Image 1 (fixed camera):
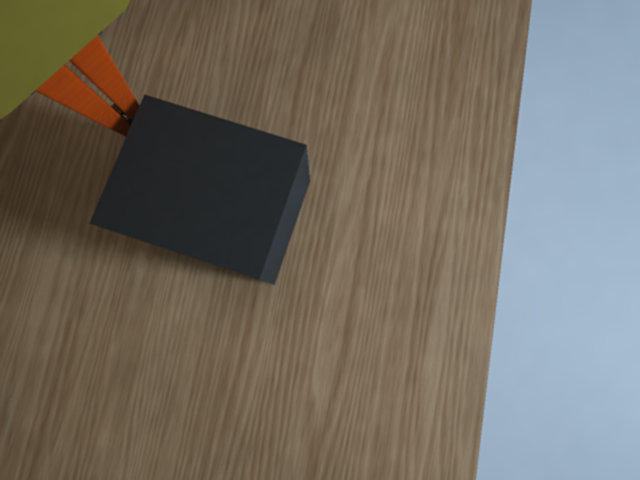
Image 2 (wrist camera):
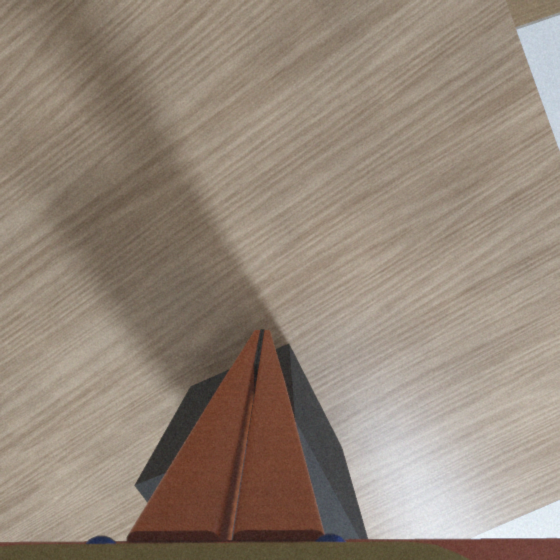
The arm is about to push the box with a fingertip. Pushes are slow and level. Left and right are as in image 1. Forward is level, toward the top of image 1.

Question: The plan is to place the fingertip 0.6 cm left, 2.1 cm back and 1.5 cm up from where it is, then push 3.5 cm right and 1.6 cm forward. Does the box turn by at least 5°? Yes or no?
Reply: Yes
